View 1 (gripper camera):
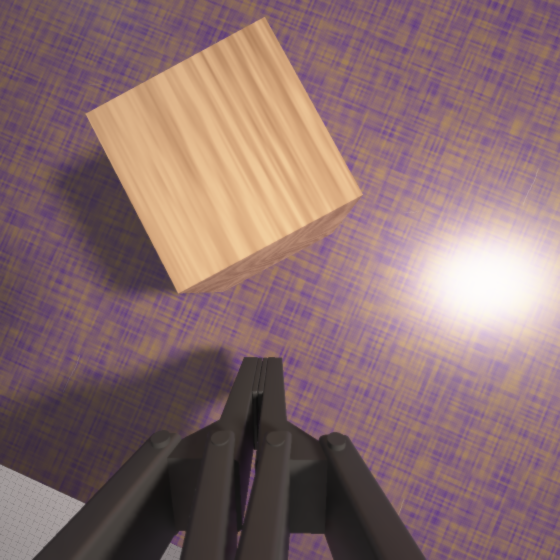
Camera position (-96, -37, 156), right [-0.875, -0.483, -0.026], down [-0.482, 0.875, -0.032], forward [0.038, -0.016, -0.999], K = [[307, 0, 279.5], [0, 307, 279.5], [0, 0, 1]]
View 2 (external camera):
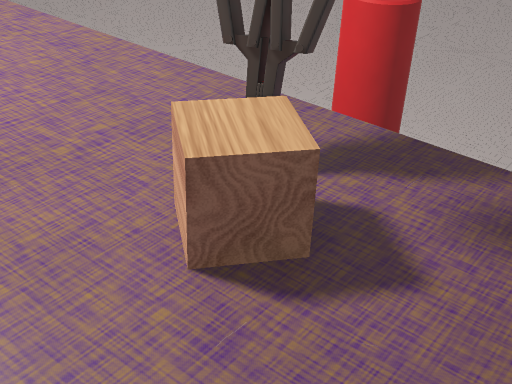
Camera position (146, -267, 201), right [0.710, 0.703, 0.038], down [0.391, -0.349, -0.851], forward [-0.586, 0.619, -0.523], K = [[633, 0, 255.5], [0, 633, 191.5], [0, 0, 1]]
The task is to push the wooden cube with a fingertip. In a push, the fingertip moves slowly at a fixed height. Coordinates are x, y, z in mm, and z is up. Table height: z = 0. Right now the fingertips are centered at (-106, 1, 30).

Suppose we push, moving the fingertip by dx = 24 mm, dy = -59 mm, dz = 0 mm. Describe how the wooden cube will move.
It slides, and turns counterclockwise by about 15° (seen from above).

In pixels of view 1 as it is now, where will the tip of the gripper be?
(281, 229)

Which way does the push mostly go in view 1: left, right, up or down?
up

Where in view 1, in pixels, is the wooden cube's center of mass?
(238, 187)
